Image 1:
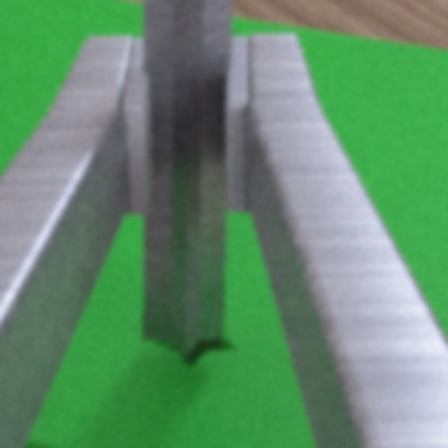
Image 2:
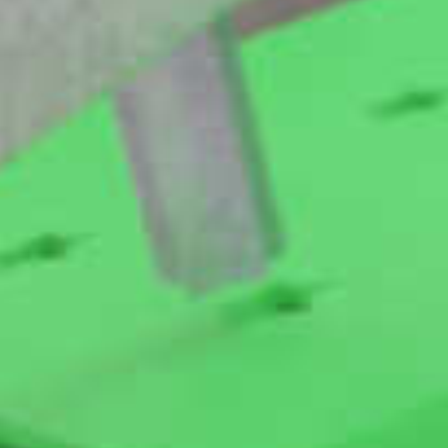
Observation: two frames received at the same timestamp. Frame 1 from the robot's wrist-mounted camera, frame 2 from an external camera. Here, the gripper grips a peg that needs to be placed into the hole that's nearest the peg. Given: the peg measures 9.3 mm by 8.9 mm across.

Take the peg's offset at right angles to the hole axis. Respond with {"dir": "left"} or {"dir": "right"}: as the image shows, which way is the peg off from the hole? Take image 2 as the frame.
{"dir": "left"}
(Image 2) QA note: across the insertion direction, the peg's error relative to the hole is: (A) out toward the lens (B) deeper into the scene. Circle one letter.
A
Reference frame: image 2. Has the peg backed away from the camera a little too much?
No
